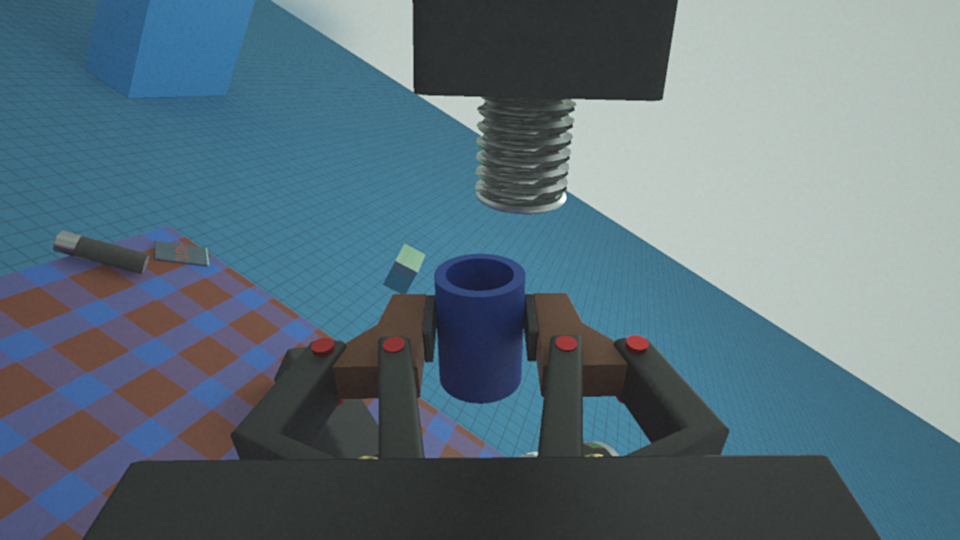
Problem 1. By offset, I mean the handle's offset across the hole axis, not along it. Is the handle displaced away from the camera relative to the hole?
No
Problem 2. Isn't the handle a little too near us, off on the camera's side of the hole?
Yes
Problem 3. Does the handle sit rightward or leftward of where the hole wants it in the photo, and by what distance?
Rightward, 8 mm
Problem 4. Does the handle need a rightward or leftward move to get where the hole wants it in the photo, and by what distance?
Leftward, 8 mm
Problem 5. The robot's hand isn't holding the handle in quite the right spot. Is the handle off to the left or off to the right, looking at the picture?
It's off to the right.
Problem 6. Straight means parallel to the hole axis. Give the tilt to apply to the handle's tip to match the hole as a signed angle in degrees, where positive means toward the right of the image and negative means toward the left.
+2°
